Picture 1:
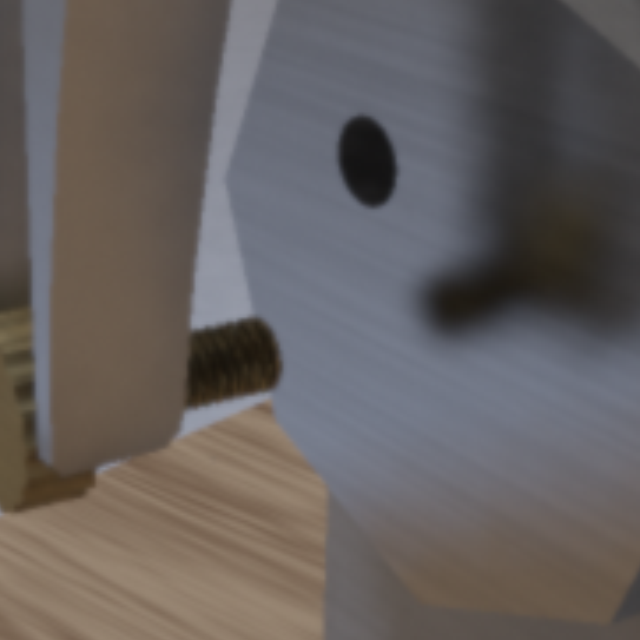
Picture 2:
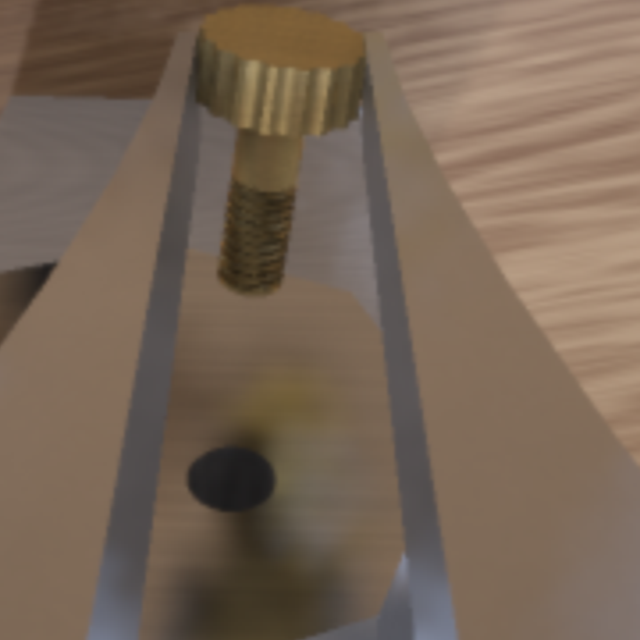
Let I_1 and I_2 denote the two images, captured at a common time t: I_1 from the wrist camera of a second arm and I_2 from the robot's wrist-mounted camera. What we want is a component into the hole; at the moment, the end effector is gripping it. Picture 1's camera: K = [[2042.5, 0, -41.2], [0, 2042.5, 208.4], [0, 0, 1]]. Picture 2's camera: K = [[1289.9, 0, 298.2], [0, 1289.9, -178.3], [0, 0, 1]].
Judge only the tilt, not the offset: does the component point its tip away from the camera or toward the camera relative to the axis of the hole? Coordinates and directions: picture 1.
toward
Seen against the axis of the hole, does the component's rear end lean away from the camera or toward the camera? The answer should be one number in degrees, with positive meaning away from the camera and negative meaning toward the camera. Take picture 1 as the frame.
6
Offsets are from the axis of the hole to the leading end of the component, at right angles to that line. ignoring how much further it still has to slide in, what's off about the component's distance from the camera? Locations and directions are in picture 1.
it's too far
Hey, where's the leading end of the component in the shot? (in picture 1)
(263, 353)
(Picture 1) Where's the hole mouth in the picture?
(366, 161)
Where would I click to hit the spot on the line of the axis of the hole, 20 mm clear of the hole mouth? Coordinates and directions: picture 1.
(199, 196)
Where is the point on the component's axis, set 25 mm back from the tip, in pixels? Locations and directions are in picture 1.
(37, 404)
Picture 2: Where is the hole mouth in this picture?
(231, 478)
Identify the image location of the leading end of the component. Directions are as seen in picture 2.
(249, 279)
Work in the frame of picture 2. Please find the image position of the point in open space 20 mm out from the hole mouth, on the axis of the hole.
(237, 309)
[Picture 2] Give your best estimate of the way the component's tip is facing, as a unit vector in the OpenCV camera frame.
[-0.14, 0.97, 0.20]
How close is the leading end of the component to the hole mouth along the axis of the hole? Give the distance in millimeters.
11.4 mm
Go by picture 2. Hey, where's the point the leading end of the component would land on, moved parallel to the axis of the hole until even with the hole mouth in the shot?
(246, 364)
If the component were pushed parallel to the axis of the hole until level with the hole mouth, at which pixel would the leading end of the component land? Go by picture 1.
(354, 330)
